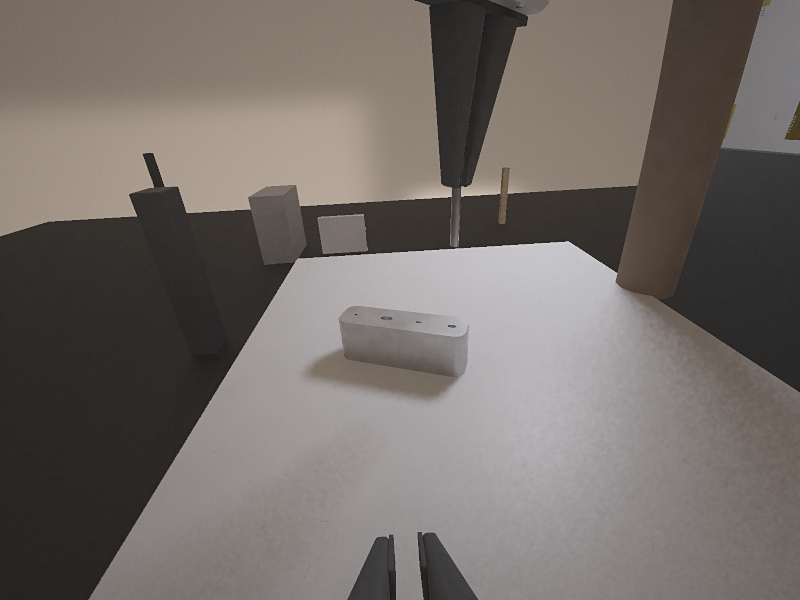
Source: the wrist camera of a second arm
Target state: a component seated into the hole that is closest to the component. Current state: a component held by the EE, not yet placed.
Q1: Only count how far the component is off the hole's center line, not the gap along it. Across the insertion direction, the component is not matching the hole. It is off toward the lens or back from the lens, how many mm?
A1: Back from the lens, 5.4 mm.

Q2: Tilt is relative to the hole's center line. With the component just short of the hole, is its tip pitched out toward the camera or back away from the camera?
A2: Back away from the camera
